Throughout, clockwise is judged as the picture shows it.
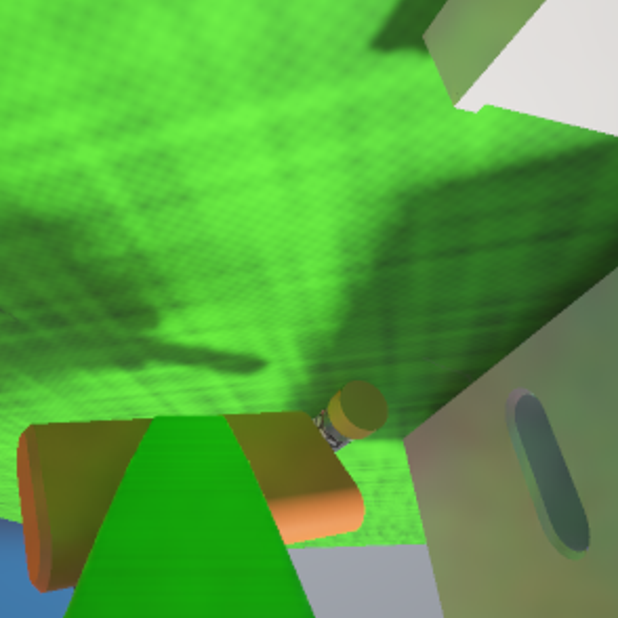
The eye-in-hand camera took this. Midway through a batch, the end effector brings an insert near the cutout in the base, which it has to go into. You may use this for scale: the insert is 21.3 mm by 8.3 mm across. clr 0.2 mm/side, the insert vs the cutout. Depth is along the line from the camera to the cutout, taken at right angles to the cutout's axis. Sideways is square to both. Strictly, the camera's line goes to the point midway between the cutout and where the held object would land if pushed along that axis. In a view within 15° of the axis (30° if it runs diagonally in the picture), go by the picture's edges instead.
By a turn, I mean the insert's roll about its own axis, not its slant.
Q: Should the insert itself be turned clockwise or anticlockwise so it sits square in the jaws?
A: anticlockwise
